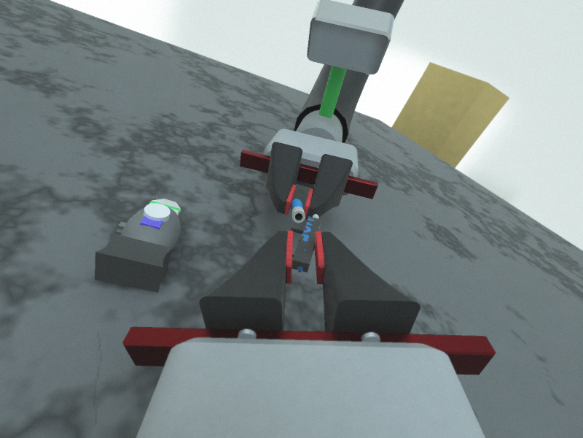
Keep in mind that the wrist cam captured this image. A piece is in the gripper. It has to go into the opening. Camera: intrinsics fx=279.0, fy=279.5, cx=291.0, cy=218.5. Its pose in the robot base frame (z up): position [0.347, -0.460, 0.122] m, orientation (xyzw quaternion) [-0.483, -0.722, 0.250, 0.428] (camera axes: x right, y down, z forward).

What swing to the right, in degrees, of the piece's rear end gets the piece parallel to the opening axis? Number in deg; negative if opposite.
13
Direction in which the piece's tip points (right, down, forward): [0.19, -0.35, 0.92]
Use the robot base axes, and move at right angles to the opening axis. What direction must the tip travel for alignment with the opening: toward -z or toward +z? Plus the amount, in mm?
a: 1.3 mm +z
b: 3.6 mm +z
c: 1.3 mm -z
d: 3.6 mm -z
d
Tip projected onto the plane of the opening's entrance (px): [315, 216]
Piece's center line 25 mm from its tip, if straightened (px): [322, 234]
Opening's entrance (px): [298, 216]
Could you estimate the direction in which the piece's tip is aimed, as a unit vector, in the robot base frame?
[-0.99, 0.08, -0.12]
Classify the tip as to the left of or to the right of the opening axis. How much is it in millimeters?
Right, 9.4 mm
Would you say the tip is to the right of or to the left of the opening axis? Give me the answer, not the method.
Right
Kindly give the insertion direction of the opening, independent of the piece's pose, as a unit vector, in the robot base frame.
[-0.97, -0.14, -0.22]
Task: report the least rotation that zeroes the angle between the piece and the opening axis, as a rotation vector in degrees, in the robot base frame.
[-2, -6, 12]
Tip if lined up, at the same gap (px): [298, 217]
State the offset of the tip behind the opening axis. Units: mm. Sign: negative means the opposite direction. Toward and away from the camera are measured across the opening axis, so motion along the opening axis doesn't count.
2.8
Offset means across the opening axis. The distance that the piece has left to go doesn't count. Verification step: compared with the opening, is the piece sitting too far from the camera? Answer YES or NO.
YES
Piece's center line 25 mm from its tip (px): [310, 234]
